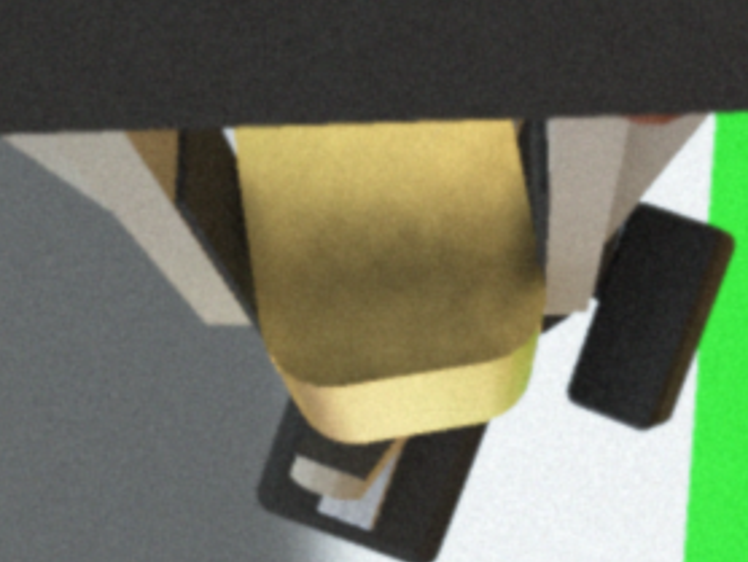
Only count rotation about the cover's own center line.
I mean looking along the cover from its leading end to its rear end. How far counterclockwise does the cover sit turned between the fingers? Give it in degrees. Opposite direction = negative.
-9
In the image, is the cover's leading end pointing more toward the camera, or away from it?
away
